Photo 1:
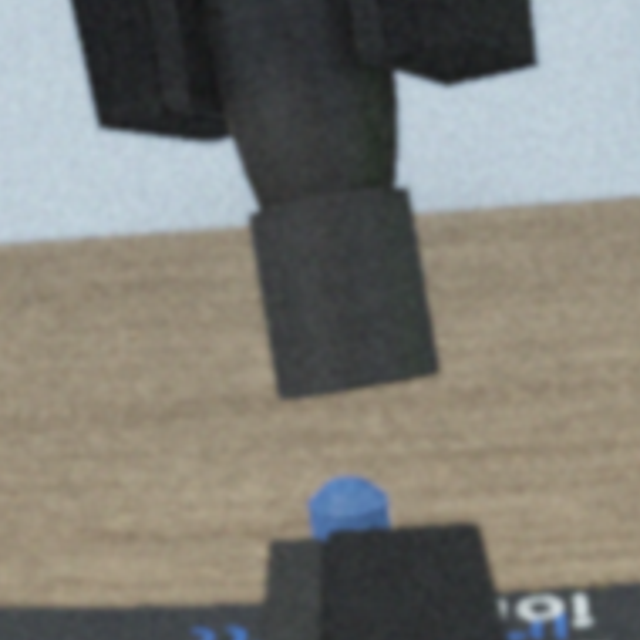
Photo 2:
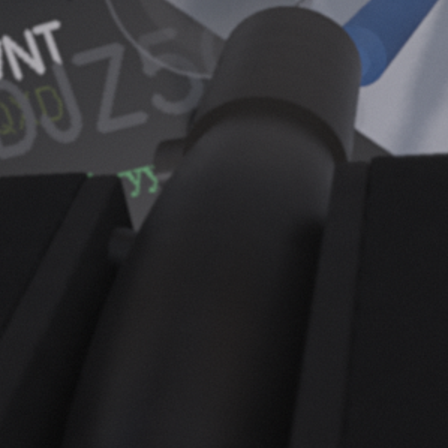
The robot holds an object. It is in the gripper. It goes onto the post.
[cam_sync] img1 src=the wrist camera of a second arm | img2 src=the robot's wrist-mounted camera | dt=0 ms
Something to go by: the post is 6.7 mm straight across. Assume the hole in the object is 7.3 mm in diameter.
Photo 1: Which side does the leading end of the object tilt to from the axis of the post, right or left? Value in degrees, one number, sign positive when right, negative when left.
+4
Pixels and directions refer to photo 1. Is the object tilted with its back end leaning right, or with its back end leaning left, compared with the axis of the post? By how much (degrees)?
4° left
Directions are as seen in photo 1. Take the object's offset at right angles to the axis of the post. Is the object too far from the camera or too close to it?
Too close to the camera, by 3.5 mm.
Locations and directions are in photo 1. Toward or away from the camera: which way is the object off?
Toward the camera
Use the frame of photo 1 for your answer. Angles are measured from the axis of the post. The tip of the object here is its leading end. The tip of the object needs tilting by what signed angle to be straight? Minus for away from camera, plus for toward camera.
-17°
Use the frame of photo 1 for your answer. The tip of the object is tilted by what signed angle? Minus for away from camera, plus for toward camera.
+17°
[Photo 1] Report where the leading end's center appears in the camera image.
(359, 387)
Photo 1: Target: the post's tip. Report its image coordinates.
(346, 484)
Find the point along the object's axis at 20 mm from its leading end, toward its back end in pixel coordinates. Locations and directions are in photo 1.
(318, 142)
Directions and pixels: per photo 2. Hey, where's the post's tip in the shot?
(352, 61)
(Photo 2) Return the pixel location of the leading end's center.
(292, 66)
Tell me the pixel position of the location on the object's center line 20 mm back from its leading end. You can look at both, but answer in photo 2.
(254, 208)
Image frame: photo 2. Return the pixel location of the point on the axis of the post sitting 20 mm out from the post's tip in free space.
(286, 134)
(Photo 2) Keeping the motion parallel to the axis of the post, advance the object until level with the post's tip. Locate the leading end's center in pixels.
(323, 37)
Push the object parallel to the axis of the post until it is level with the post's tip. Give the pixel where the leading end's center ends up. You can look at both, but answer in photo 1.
(370, 498)
